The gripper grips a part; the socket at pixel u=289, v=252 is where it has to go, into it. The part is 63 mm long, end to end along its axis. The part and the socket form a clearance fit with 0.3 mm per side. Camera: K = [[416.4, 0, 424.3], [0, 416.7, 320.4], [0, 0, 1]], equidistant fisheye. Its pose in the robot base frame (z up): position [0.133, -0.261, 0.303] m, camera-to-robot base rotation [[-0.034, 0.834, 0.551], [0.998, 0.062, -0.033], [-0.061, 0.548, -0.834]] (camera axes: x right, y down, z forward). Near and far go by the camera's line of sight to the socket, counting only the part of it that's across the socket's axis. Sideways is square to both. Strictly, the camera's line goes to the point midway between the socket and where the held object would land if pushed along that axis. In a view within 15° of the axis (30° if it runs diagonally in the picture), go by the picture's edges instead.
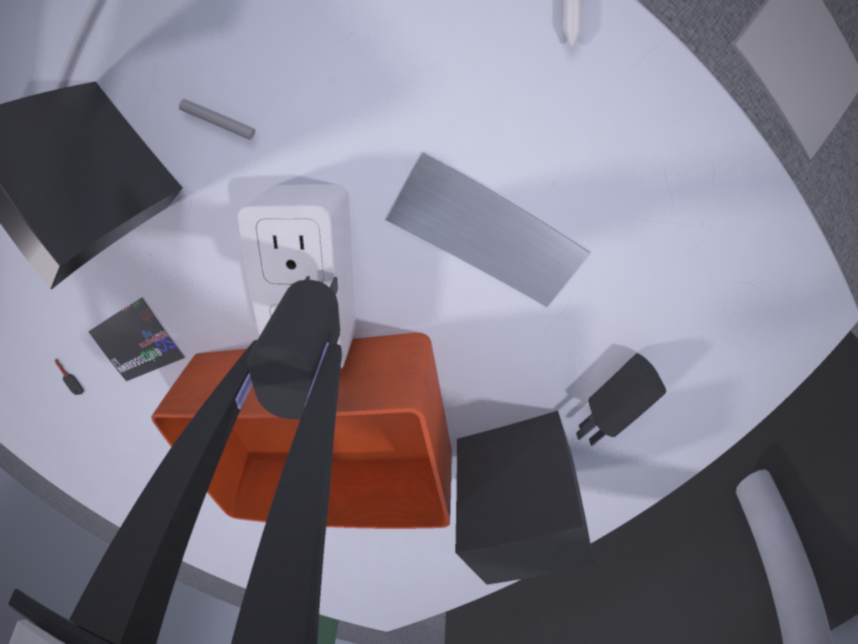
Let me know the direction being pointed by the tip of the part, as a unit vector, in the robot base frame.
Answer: [0.00, -0.03, -1.00]
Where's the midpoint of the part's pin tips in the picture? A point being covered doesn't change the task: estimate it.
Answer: [323, 292]
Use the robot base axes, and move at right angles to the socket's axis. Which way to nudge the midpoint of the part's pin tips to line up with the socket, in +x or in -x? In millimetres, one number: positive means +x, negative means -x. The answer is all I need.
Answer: -18.0
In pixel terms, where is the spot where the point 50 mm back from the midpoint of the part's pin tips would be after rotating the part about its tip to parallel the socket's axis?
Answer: [287, 361]
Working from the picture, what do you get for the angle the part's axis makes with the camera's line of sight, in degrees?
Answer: 33°
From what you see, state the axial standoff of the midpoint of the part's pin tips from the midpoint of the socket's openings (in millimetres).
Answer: 2.4 mm
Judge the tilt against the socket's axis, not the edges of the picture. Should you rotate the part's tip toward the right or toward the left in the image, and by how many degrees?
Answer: Toward the right, 2°
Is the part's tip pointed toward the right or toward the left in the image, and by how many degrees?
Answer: Toward the left, 2°
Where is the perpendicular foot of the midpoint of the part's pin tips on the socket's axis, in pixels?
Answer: [287, 255]
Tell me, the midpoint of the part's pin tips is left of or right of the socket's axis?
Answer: right
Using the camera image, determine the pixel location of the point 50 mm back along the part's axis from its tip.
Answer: [292, 361]
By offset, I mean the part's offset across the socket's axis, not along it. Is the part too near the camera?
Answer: No
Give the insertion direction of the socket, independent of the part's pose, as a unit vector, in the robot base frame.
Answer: [0.00, 0.00, -1.00]
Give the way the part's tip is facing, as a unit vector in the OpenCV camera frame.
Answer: [0.03, -0.55, 0.83]
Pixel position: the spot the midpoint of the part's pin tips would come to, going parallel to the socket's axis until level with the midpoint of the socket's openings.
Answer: [324, 289]
